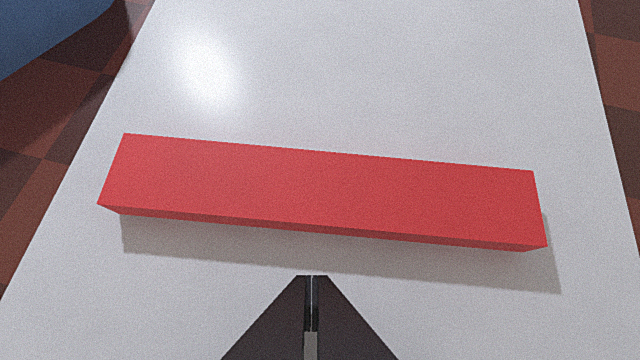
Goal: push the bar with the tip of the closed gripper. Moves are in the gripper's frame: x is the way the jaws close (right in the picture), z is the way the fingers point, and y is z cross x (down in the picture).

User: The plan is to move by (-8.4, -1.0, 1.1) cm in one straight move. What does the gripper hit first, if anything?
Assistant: Nothing

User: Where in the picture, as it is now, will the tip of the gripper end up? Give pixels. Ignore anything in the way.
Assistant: (101, 244)

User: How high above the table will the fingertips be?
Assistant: 0.9 cm
